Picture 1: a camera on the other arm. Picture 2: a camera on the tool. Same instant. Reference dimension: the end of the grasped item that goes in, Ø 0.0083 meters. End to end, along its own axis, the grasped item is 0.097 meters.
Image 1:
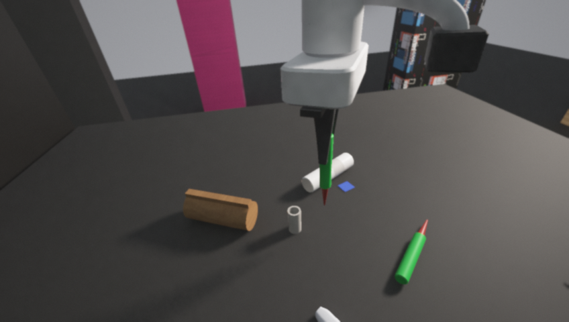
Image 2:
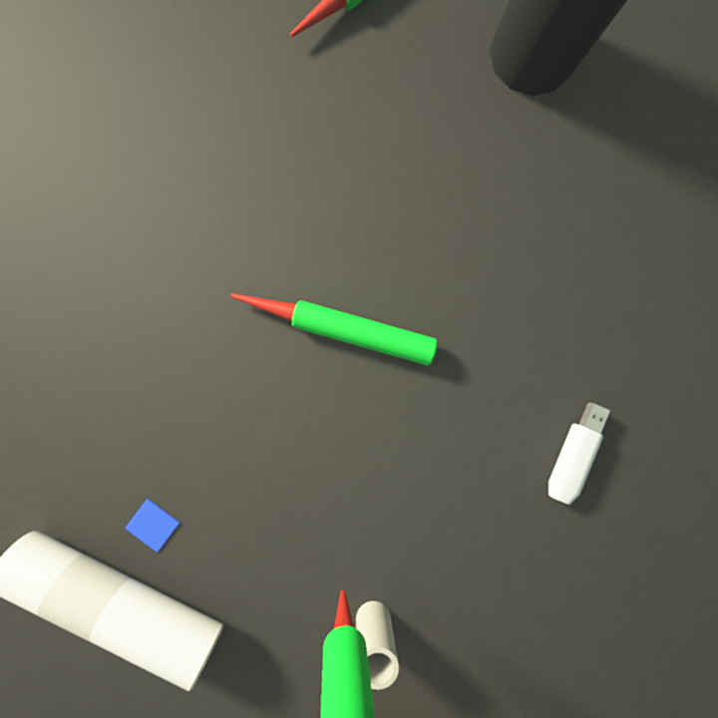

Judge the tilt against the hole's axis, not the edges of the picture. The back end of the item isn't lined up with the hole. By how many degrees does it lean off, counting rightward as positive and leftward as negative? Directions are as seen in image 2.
+2°

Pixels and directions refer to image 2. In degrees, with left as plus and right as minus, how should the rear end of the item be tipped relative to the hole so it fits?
+2°

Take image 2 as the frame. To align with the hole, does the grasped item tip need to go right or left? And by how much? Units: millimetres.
12.1 mm right

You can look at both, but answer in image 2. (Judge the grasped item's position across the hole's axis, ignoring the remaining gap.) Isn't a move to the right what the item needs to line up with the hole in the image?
Yes

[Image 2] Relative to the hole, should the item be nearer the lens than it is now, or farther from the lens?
Farther

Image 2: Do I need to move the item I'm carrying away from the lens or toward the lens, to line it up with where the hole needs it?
I need to move it away from the lens.
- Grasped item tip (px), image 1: [324, 205]
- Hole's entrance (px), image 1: [294, 210]
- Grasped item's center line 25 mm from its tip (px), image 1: [324, 189]
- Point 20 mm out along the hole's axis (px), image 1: [293, 198]
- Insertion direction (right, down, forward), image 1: [0.07, 0.83, 0.56]
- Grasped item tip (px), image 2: [343, 592]
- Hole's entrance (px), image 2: [378, 668]
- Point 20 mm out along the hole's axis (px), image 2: [381, 709]
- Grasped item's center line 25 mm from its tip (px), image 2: [344, 633]
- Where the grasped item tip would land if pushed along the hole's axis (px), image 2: [343, 581]
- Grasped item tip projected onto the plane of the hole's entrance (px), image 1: [324, 209]

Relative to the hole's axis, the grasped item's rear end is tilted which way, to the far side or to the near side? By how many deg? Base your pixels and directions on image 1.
2° to the near side
